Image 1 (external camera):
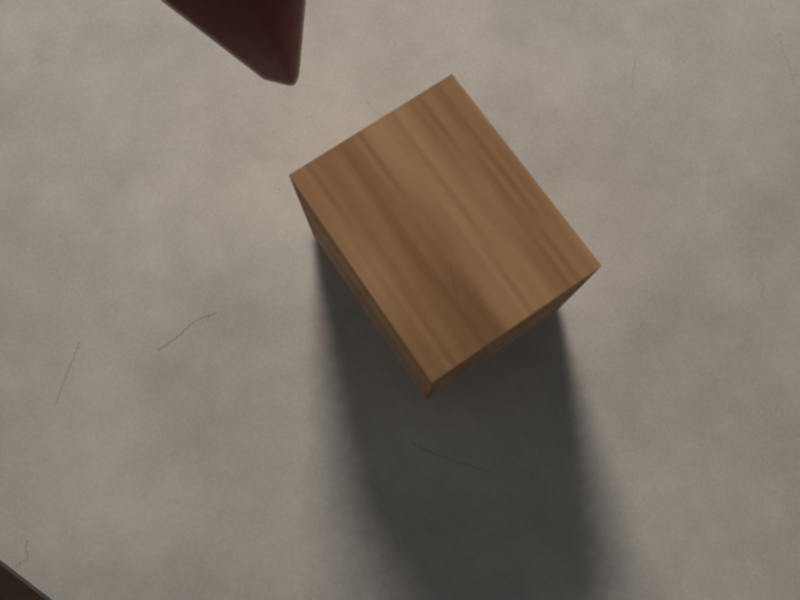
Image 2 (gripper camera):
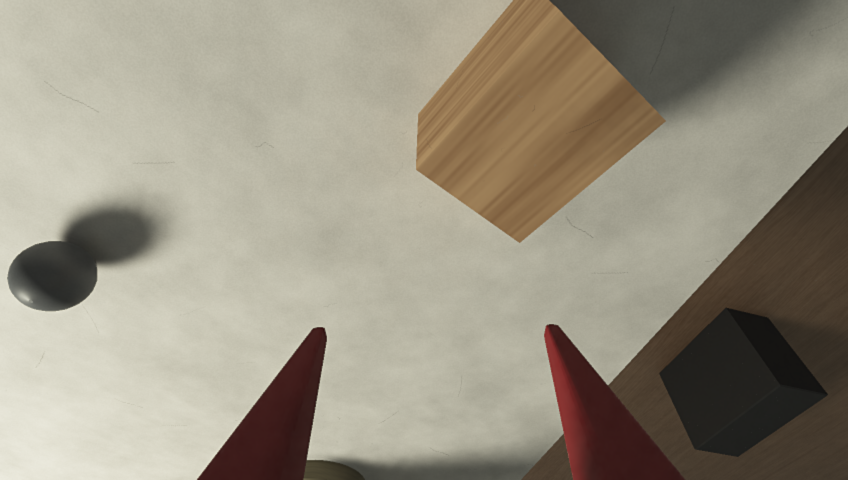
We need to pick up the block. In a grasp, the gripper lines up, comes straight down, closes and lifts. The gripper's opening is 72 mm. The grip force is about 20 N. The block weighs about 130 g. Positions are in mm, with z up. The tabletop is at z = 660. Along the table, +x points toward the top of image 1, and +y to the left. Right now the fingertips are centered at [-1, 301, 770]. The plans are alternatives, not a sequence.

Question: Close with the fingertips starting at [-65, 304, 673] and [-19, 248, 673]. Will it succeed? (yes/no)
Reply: yes

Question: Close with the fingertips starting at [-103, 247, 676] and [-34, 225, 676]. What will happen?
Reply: It slips out as the fingers close.

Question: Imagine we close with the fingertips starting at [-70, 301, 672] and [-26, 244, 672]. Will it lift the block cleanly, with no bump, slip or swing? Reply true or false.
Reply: true

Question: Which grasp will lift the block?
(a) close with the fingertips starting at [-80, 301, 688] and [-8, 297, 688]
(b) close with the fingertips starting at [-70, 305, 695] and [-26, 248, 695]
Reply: (b)

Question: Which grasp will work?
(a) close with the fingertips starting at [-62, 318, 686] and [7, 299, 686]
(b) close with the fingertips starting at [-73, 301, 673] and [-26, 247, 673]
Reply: (b)

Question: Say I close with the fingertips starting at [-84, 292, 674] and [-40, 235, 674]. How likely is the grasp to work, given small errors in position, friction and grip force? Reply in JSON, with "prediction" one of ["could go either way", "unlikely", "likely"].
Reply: {"prediction": "likely"}

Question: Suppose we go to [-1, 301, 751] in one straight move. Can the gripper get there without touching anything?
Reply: Yes.

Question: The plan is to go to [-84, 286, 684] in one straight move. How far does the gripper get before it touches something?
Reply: About 79 mm
